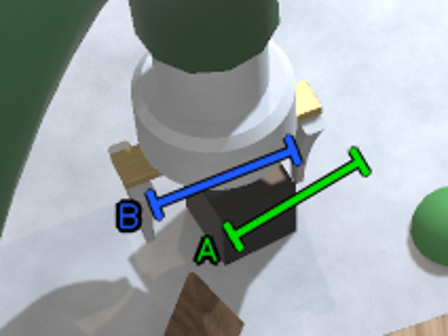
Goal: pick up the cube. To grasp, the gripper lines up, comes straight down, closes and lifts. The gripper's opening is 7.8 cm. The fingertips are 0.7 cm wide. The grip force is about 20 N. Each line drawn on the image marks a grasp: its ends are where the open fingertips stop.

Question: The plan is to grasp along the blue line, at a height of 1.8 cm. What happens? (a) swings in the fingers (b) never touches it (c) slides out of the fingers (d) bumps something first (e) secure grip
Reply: e
